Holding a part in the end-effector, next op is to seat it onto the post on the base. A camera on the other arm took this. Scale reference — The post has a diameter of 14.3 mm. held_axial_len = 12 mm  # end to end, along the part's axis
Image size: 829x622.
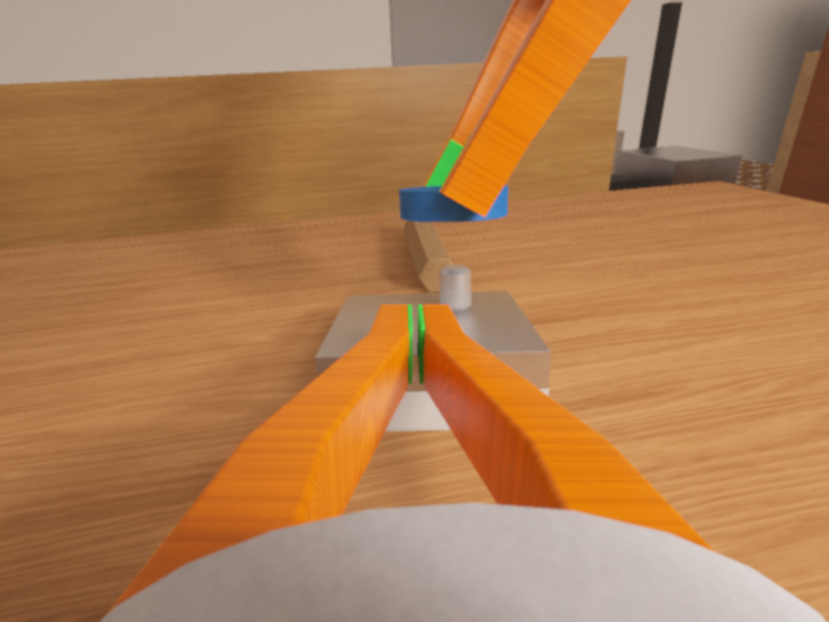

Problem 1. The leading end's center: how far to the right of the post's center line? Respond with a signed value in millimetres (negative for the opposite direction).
-0.6
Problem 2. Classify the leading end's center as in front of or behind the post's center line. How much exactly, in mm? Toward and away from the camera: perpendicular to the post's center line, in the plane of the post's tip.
Unclear from this view: somewhere between 8.0 mm in front and 4.0 mm behind. A closer look or another angle would help.
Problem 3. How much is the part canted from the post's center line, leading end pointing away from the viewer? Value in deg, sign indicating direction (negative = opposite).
0
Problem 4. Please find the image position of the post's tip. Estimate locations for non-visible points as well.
[455, 267]
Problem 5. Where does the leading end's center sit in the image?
[453, 215]
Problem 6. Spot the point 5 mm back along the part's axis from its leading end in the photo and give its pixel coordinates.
[453, 204]
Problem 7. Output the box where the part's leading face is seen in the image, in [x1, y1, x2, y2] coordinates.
[400, 210, 507, 222]
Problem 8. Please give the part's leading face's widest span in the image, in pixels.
107 px
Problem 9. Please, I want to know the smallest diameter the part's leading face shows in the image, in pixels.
12 px
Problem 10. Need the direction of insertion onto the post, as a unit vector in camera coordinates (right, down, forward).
[0.04, 0.96, 0.29]
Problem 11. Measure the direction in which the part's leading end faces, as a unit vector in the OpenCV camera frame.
[0.04, 0.95, 0.29]
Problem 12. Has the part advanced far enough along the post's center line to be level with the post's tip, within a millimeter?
No
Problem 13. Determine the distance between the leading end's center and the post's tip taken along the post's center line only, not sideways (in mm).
22.9 mm
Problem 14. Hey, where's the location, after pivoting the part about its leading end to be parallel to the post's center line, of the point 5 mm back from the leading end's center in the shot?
[453, 204]
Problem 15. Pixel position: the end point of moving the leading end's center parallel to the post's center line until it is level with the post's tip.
[453, 267]
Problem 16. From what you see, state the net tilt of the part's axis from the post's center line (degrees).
0°
